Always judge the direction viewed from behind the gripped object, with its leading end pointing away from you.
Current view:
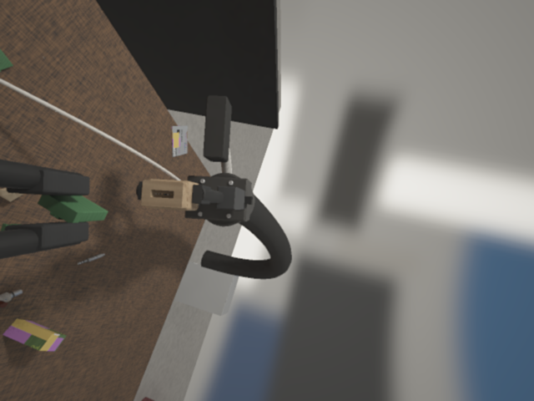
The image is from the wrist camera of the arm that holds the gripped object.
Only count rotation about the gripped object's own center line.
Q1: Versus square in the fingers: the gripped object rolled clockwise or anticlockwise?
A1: Clockwise

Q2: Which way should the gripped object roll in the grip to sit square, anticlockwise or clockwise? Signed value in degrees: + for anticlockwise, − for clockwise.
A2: 28
